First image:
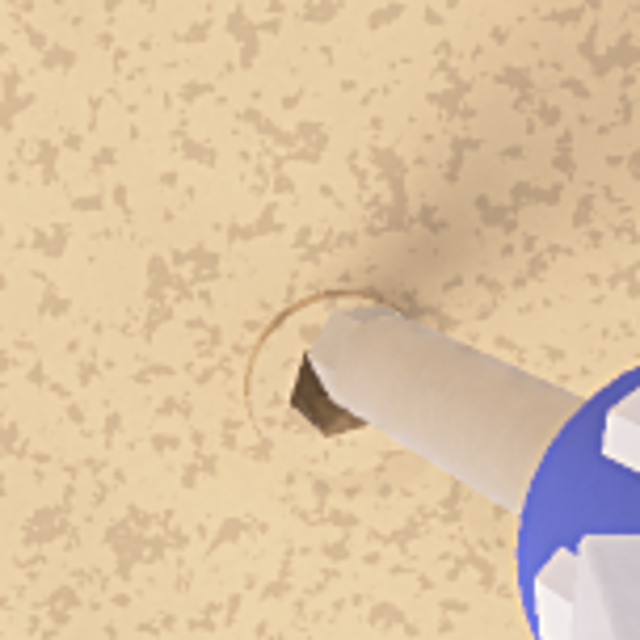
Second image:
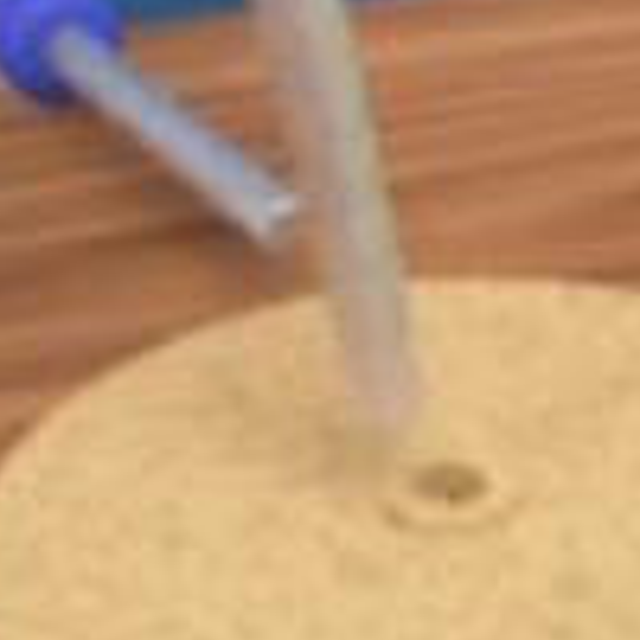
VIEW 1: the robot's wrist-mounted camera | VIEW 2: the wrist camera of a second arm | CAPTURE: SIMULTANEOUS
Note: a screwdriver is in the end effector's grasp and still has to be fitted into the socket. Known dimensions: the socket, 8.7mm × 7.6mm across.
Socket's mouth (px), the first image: (342, 387)
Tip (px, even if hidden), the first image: (357, 353)
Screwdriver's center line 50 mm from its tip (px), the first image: (551, 457)
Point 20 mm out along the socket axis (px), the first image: (397, 468)
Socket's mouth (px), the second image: (449, 483)
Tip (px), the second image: (394, 416)
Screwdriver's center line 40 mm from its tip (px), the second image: (307, 45)
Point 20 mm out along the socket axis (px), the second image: (444, 315)
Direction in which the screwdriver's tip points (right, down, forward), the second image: [0.19, 0.81, 0.55]
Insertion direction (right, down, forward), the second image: [0.03, 0.81, 0.58]
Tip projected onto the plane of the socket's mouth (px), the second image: (397, 487)
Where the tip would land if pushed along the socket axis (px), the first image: (334, 321)
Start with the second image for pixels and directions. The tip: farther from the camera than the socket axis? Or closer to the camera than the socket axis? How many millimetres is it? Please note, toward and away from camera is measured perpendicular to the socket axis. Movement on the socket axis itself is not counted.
Closer, 0.4 mm
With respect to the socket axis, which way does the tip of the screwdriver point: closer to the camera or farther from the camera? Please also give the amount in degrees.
Closer, 2 deg
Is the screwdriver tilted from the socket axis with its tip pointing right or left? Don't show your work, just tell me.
Right
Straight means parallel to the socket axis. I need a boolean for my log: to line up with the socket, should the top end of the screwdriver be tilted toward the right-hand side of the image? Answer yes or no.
yes
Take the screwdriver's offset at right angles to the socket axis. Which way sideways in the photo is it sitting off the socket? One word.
left
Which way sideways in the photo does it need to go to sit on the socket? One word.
right
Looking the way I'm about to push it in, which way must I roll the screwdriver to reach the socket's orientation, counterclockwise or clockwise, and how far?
Counterclockwise, 16°.
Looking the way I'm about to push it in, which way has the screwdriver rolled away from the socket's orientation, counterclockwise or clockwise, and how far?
Clockwise, 16°.
